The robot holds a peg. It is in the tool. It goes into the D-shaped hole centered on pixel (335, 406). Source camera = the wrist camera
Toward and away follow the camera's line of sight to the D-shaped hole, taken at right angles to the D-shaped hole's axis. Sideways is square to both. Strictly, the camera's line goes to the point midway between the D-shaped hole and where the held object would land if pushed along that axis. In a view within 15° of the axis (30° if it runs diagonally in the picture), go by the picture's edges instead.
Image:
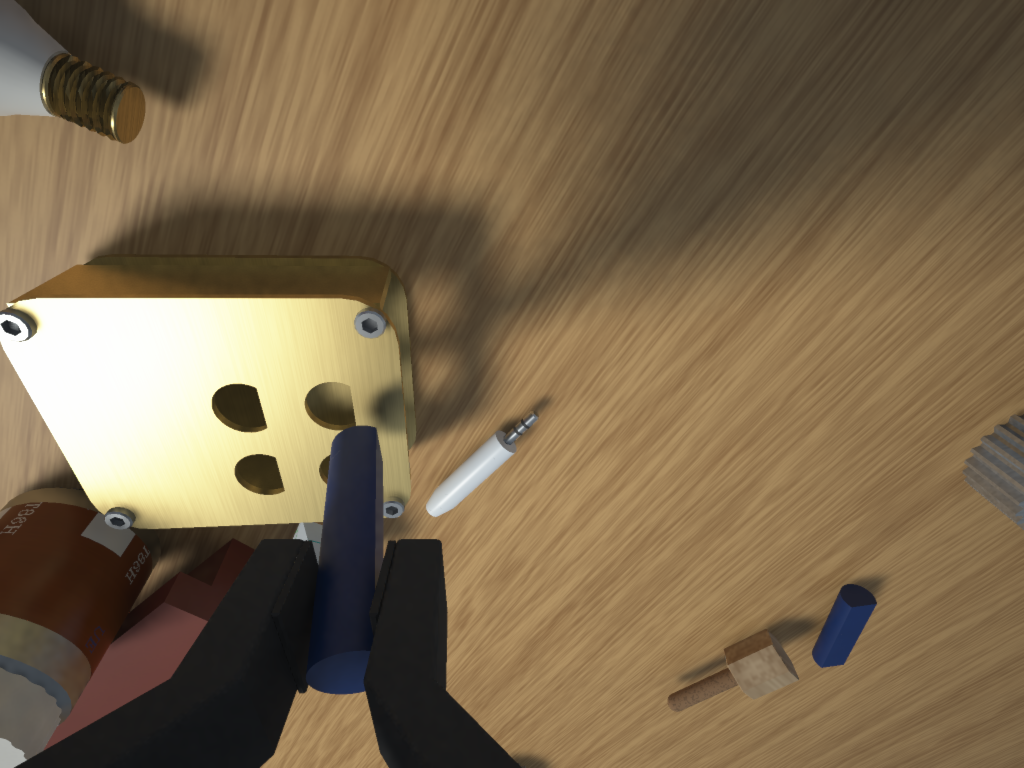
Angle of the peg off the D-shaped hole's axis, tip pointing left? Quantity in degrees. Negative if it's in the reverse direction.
7

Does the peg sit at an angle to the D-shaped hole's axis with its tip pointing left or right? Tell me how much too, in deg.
Left, 7 deg
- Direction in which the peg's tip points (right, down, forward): [-0.19, -0.60, 0.78]

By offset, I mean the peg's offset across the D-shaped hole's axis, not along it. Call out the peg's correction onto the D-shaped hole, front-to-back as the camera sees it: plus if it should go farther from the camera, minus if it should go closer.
-3.6 mm

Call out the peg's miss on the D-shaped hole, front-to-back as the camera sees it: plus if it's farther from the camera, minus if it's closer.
+3.6 mm
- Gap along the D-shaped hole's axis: 8.3 mm
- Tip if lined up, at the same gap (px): [328, 427]

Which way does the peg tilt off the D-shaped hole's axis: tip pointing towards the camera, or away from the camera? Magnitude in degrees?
Towards, 2 deg

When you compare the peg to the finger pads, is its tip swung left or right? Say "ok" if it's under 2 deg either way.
Left
